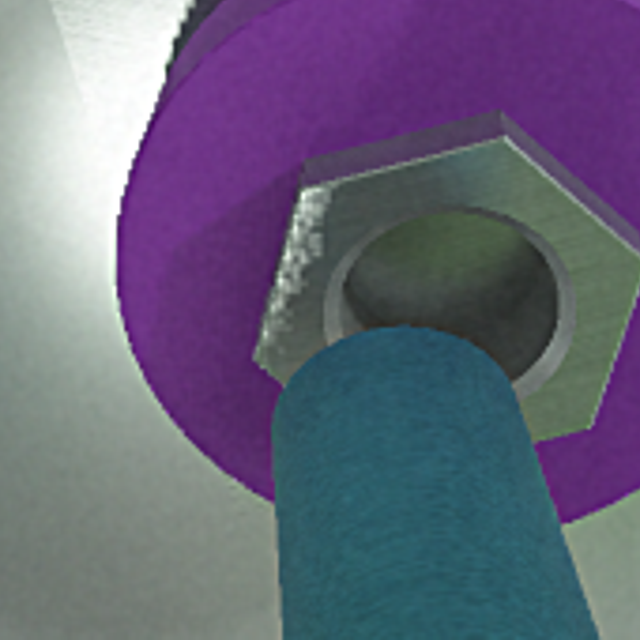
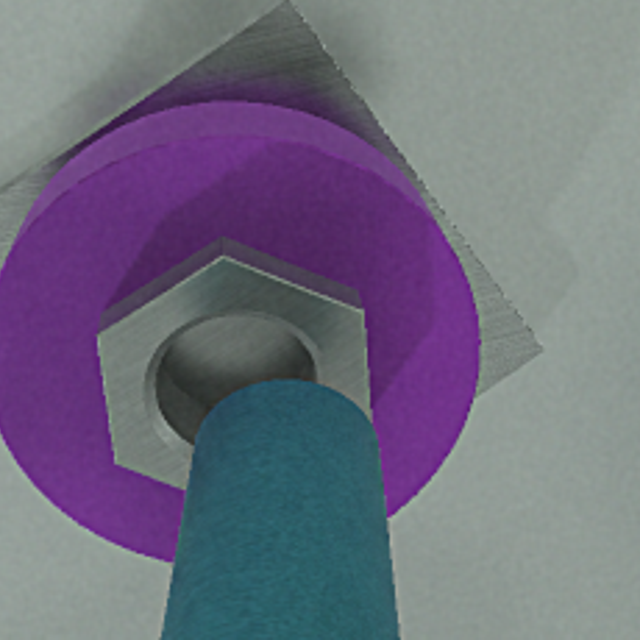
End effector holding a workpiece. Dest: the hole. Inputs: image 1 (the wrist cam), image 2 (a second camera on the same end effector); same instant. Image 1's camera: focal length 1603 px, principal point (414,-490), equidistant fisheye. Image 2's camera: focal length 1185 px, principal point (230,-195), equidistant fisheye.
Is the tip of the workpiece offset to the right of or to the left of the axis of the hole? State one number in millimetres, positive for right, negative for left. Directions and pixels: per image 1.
-7.3
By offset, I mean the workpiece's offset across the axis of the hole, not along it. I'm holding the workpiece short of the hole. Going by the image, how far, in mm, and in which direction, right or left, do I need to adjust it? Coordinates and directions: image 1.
7.3 mm, right
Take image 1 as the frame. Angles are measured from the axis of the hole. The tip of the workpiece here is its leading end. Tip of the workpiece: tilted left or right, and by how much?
Left by 5°
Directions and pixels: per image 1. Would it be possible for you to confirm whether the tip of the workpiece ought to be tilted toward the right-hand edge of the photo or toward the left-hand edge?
It ought to be tilted toward the right-hand edge.
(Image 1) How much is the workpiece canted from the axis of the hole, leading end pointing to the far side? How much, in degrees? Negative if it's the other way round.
0
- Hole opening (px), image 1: (450,316)
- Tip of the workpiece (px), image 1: (396,430)
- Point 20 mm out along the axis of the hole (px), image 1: (457,391)
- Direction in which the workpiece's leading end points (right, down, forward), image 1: [-0.10, 0.02, 0.99]
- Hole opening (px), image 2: (237,392)
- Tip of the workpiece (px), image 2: (286,457)
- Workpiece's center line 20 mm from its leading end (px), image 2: (284,530)
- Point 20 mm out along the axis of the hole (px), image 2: (240,447)
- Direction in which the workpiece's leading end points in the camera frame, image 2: [0.06, -0.01, 1.00]
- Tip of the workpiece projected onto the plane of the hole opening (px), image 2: (275,378)
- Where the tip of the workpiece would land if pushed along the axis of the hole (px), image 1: (394,320)
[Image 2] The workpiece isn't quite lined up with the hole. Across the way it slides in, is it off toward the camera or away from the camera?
toward
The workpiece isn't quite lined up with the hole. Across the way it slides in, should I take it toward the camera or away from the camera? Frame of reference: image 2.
away
